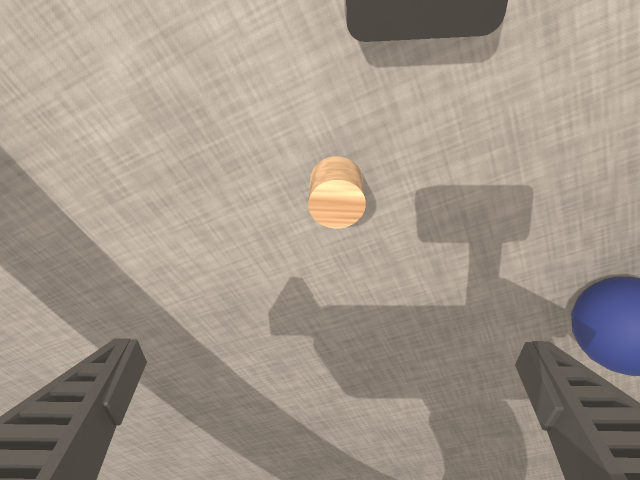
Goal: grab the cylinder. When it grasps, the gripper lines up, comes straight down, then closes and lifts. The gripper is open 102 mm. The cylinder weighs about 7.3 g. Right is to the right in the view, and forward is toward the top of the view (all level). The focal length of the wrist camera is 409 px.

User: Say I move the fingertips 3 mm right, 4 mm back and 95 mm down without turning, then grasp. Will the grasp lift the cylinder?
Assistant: Yes.

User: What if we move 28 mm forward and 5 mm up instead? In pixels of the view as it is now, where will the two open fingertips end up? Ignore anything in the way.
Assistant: (102, 290) and (565, 292)

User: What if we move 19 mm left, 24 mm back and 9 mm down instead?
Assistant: (113, 373) and (427, 376)

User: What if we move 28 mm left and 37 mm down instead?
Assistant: (102, 260) and (396, 261)

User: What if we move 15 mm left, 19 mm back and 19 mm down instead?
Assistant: (135, 339) and (437, 341)

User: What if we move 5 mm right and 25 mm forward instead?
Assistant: (136, 285) and (571, 287)

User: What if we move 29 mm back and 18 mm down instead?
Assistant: (183, 360) and (475, 362)

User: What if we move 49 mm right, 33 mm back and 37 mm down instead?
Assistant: (323, 327) and (585, 328)

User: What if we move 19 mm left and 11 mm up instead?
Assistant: (55, 383) and (459, 387)
